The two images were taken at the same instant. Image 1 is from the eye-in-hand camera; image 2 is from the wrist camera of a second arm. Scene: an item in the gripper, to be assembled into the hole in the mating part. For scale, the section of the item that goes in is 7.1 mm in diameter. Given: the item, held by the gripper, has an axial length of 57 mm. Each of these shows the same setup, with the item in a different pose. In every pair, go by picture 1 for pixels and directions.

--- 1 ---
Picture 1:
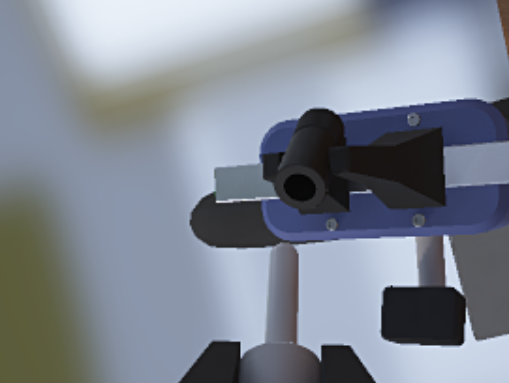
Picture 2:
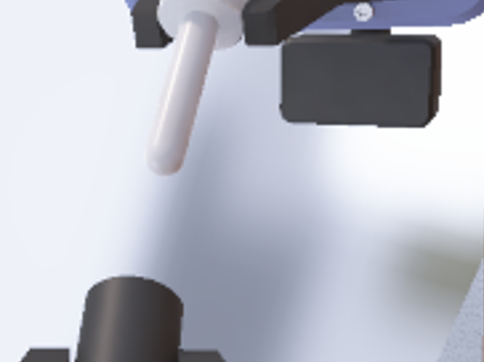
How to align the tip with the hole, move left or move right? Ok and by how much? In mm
1.4 mm left
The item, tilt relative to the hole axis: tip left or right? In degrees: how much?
13 deg left
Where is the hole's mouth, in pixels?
(299, 187)
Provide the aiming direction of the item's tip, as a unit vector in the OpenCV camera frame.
[0.02, -0.72, 0.70]

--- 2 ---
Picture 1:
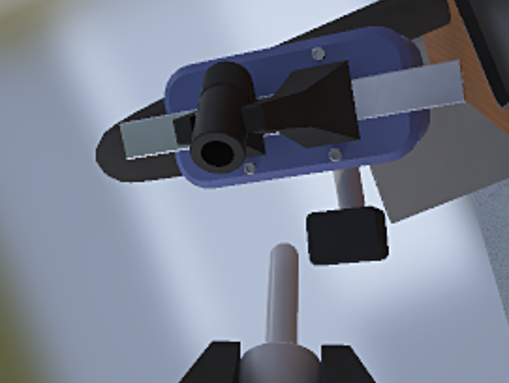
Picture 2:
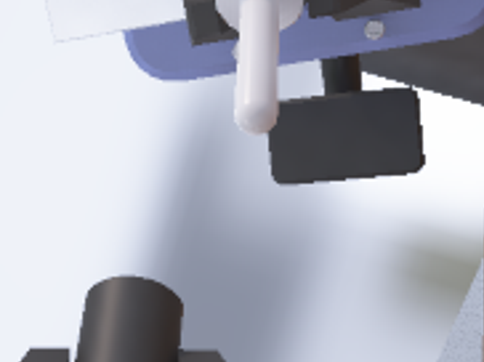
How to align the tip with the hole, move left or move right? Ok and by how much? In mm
19.2 mm left
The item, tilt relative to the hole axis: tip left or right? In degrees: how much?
0 deg
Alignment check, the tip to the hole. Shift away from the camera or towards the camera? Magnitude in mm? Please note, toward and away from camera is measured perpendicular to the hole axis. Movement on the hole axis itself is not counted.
2.7 mm towards
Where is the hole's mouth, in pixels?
(217, 154)
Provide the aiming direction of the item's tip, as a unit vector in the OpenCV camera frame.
[0.02, -0.72, 0.70]
